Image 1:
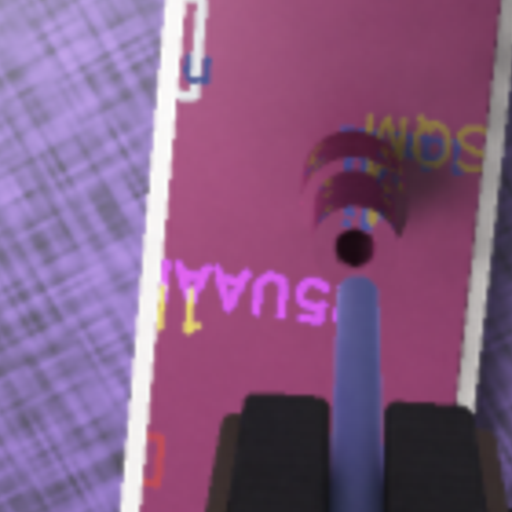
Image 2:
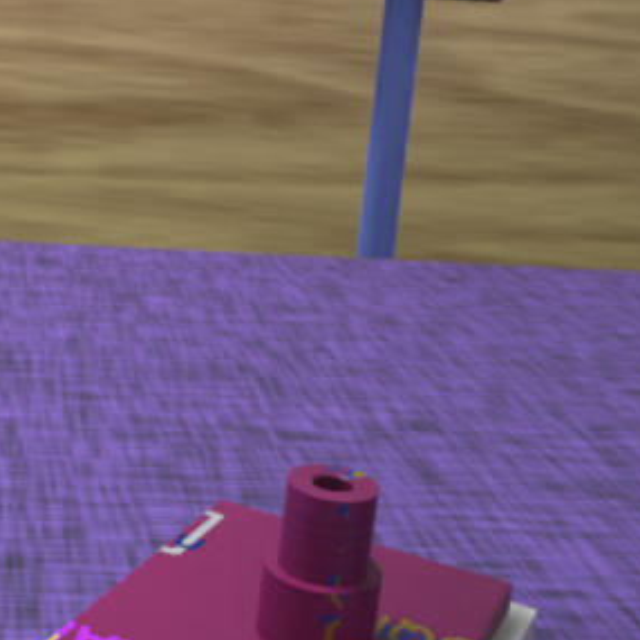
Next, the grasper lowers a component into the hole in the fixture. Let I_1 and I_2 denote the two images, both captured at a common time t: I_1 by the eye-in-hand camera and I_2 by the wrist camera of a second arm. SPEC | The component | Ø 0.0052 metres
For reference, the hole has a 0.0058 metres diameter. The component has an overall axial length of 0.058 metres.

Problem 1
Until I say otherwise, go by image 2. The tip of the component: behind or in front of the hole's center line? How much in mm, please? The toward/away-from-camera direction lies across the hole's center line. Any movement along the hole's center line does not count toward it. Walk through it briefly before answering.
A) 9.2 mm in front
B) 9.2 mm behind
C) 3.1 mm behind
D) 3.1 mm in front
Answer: Image 2: leading end at (374, 255), hole at (333, 482)
Image 1: leading end at (358, 295), hole at (355, 248)
Let g be the gap along the axis, d the offset away from image 2's camera, and s the offset to the right in image 2
s ≈ 1.7 mm
In image 2 it looks 31.7 mm out along the axis: 0.92 g + 0.38 d = 31.7
In image 1 it looks 5.4 mm out along the axis: 0.45 g - 0.88 d - 0.15 s = 5.4
Solving: g = 30.6 mm, d = 9.2 mm
So: B
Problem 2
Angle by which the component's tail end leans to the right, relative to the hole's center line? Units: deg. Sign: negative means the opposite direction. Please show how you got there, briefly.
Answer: Leading end at (374, 255)
30 mm back along its center line: (400, 36)
If it were straight, that would be at (403, 36)
The difference has a component of 3.1 px to the left
At about 7.63 px/mm, that's 3.1 / 7.63 = 0.4 mm
Its tail end leans asin(0.4 / 30) = 1° that way, so its leading end points to the right
So: -1
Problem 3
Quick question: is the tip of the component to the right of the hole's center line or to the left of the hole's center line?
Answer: Right
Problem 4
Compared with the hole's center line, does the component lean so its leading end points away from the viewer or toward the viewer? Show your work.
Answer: If it were straight, the component would be seen about 77° from end-on
It's seen about 79° from end-on
Its tail end leans 79 - 77 = 2° away from the viewer, so its leading end points toward the viewer
So: Toward
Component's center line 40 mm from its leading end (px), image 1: (356, 505)
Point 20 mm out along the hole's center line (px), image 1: (357, 322)
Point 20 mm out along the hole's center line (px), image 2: (350, 344)
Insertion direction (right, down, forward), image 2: [-0.08, 0.96, 0.26]
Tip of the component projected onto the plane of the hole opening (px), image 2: (348, 459)
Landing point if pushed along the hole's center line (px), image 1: (354, 187)
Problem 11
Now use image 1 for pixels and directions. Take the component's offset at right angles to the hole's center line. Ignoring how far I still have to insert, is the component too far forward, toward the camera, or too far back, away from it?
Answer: It's too far forward.
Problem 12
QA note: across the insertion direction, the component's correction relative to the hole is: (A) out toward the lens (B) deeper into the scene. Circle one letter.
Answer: B
